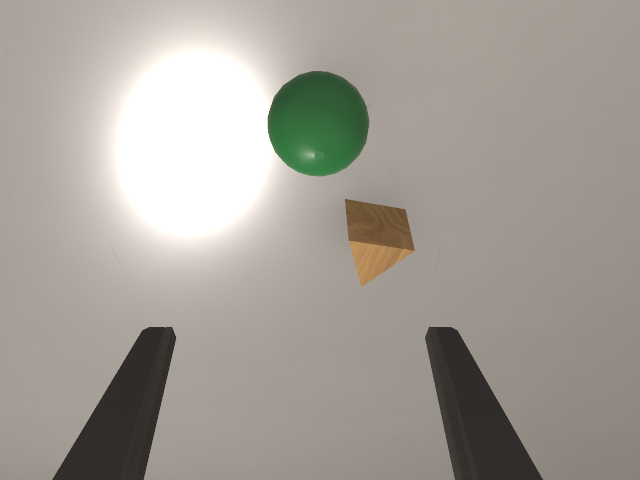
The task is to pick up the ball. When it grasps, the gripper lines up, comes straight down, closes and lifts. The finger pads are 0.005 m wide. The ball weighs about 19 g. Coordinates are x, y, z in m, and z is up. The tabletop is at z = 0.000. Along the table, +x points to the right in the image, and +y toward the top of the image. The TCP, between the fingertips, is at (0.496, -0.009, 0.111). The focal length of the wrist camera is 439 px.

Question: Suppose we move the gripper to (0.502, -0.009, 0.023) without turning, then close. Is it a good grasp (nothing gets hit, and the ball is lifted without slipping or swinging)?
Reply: Yes.

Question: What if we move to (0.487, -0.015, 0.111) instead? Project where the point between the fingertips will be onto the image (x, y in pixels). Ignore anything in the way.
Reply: (270, 343)

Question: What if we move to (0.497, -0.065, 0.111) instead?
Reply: (310, 419)

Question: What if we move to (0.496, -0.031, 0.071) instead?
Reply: (304, 263)
